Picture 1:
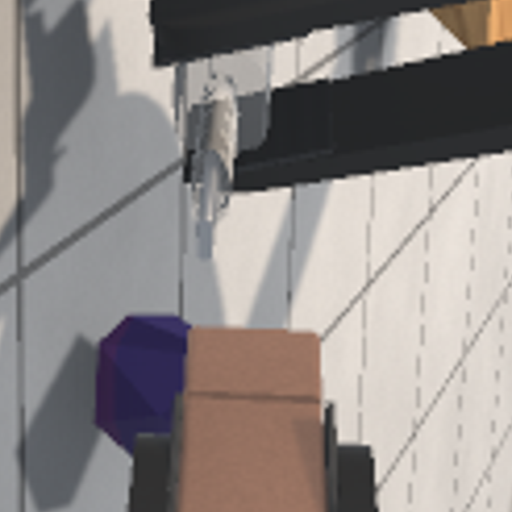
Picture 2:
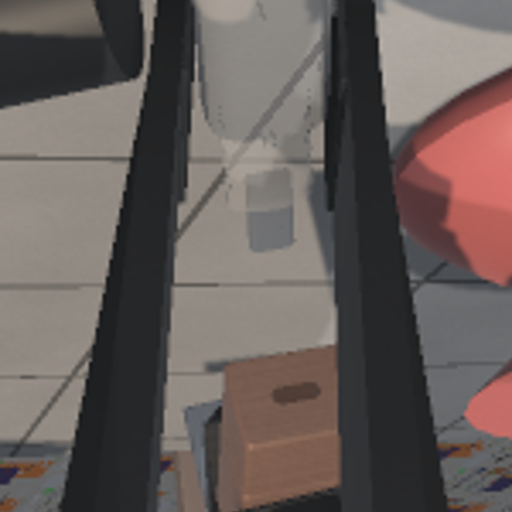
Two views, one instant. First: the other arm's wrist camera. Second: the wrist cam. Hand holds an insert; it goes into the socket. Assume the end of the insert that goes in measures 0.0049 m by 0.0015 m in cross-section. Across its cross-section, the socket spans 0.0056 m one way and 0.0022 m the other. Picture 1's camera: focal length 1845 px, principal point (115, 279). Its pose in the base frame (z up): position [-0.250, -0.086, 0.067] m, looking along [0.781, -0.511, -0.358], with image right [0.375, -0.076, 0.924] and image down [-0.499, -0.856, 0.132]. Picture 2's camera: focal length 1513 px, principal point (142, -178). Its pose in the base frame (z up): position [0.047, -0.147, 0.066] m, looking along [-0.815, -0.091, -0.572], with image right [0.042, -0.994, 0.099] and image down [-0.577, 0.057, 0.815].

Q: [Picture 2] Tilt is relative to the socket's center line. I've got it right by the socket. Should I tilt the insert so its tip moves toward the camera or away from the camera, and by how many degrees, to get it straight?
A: Tip toward the camera, 3.9°
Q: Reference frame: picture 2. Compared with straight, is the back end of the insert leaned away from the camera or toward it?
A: Toward the camera
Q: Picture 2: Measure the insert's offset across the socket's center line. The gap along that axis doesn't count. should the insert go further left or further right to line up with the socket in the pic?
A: further right
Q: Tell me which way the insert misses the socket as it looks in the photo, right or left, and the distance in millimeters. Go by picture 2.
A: Left, 4 millimeters
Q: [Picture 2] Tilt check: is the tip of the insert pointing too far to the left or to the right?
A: right
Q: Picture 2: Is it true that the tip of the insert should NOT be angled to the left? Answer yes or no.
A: no
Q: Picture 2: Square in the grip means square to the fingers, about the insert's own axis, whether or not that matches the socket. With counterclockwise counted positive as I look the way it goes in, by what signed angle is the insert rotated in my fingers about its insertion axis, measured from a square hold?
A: 13.2°
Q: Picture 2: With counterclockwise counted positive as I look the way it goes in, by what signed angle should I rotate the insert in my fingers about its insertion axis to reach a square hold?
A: -13.2°
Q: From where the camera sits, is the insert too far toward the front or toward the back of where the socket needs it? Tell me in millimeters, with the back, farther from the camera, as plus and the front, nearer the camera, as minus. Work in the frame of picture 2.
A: +3 mm
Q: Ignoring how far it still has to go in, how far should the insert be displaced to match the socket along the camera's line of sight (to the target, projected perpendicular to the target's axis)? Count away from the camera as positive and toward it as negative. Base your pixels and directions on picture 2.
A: -3 mm
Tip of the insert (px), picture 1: (204, 240)
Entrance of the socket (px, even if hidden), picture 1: (249, 396)
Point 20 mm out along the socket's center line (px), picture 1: (251, 273)
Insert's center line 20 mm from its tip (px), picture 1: (217, 127)
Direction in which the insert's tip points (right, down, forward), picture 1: [-0.11, 0.60, -0.79]
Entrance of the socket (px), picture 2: (296, 393)
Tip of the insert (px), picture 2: (271, 244)
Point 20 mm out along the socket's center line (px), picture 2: (307, 283)
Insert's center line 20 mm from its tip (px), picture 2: (265, 125)
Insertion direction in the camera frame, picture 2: [0.00, 0.80, 0.60]
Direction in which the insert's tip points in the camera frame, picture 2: [0.08, 0.76, 0.64]
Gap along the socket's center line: 21 mm
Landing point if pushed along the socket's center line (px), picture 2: (262, 361)
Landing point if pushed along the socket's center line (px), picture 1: (197, 367)
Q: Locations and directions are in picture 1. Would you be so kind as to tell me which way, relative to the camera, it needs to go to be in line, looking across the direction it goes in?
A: Away from the camera
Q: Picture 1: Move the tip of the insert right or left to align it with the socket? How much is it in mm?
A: Right, 5 mm
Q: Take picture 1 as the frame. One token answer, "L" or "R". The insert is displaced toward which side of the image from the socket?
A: L
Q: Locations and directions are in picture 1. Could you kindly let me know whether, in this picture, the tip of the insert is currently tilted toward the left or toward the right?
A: The tip is tilted toward the left.
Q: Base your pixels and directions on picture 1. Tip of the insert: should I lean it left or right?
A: Right.
